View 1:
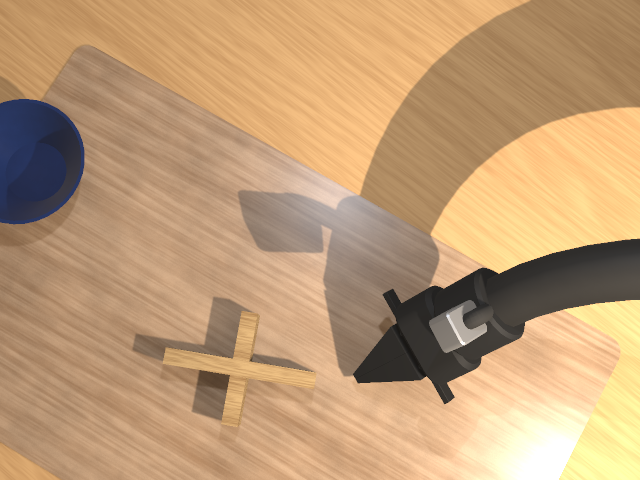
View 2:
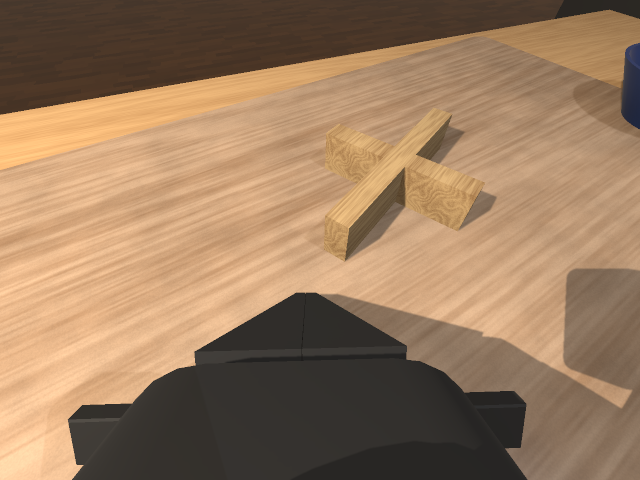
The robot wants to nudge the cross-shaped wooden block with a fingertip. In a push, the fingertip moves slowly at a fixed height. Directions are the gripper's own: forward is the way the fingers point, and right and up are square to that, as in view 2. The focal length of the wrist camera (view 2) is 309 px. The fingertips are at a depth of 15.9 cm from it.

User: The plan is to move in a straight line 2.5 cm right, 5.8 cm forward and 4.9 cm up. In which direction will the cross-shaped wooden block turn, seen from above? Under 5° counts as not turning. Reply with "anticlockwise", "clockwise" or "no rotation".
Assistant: clockwise
